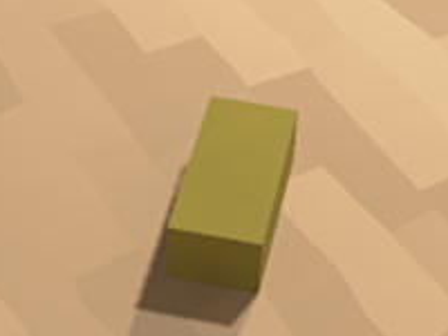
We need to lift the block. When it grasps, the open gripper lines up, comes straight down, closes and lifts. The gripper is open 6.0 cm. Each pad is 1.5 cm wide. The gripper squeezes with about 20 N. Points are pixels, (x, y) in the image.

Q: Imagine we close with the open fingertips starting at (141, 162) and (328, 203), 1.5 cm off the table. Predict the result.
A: It's held firmly, and lifts cleanly.
